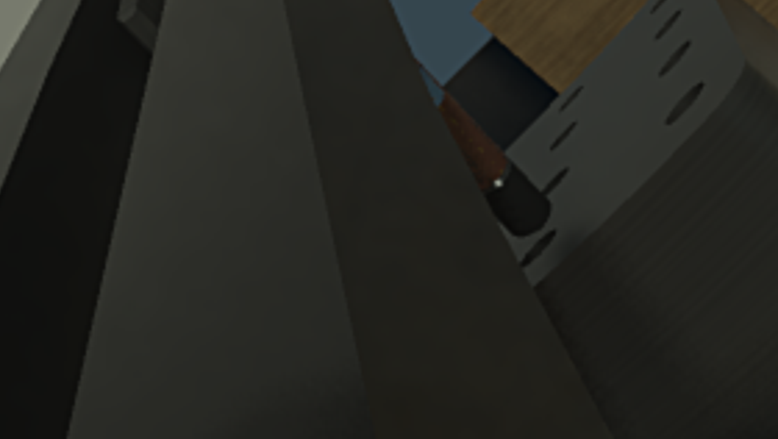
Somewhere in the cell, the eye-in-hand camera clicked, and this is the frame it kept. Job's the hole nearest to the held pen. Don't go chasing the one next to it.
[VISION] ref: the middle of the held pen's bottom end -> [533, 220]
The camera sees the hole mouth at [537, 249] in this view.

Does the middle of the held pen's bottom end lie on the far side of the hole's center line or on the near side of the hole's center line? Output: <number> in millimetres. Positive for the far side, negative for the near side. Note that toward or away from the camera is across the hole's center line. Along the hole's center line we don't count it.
1.3

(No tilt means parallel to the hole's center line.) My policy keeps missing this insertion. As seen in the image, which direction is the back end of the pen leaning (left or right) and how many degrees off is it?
Right, 3.0 degrees

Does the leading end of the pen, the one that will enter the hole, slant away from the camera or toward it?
away

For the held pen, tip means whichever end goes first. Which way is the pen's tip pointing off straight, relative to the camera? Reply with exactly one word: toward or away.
away
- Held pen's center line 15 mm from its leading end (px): [477, 163]
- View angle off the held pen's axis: 49.3°
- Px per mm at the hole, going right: 7.0
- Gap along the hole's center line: 3.3 mm
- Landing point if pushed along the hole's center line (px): [549, 234]
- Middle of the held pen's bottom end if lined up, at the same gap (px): [521, 235]
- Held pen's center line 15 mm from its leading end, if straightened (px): [458, 154]
